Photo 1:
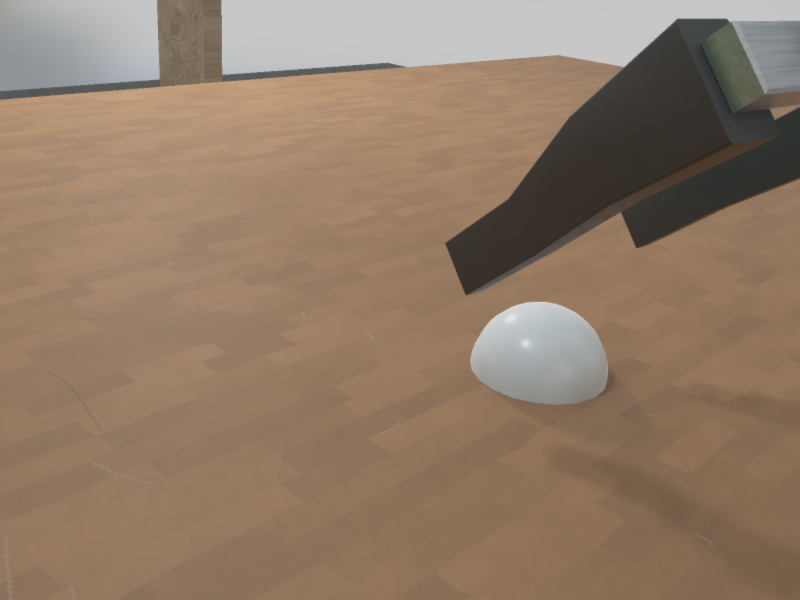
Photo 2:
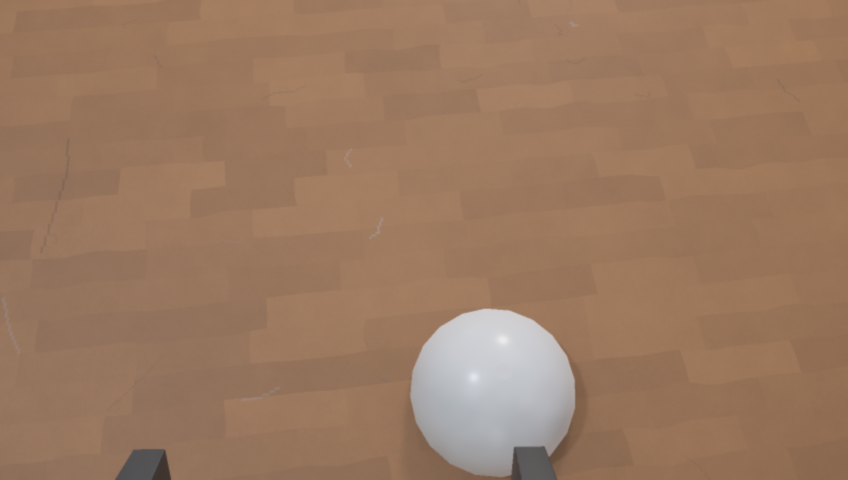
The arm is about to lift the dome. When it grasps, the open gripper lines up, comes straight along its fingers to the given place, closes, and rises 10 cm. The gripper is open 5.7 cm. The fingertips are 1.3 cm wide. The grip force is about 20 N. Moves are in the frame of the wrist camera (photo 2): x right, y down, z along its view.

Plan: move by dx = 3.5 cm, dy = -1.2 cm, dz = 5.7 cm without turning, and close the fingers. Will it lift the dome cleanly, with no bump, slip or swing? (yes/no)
yes

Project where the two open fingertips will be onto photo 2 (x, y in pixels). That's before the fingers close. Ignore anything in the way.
[395, 351] and [619, 350]

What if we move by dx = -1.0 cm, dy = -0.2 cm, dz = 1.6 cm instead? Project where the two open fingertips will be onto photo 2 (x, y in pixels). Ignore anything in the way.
[150, 438] and [450, 436]

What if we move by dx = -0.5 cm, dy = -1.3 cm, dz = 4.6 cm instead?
[223, 353] and [465, 352]

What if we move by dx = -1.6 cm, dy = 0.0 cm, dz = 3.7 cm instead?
[159, 419] and [416, 417]

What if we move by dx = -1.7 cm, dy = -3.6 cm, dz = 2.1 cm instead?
[122, 259] and [411, 259]

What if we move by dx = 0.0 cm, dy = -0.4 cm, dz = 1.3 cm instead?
[196, 431] and [502, 429]

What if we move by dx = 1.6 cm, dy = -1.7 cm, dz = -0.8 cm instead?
[254, 384] and [618, 382]
